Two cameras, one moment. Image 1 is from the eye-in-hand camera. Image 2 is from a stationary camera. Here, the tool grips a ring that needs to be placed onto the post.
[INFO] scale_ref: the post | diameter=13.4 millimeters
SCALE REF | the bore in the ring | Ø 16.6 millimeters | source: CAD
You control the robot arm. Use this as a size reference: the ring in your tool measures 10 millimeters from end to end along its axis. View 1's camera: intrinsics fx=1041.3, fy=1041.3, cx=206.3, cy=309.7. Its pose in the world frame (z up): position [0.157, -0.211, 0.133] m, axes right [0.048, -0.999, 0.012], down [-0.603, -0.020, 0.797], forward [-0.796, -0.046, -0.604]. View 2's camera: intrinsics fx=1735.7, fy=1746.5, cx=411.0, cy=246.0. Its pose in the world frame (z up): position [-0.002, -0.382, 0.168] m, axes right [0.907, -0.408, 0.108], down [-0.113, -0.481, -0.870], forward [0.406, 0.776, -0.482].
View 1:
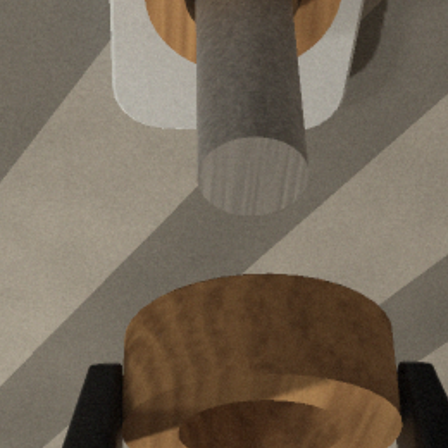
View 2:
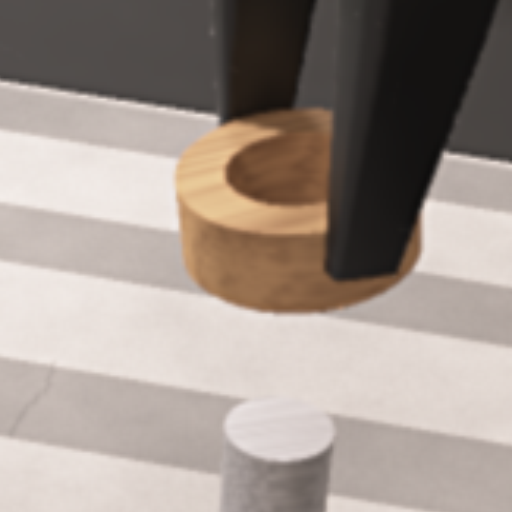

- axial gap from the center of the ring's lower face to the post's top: 24.8 mm
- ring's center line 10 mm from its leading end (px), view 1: (260, 429)

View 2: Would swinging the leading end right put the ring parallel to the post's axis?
no
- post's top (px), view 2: (279, 427)
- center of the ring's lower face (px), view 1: (257, 340)
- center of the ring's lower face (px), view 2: (303, 247)
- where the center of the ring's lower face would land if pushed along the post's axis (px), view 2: (287, 423)
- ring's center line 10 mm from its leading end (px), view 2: (298, 172)
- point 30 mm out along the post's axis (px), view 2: (298, 210)

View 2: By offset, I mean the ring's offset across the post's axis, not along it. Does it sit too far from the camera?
Yes.
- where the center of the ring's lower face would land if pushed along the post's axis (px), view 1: (249, 170)
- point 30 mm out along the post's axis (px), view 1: (264, 388)

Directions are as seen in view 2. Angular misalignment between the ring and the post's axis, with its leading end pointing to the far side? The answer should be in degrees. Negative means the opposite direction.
+4
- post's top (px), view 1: (253, 178)

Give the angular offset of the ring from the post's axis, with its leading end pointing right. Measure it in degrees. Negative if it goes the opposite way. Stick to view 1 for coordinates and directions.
+1
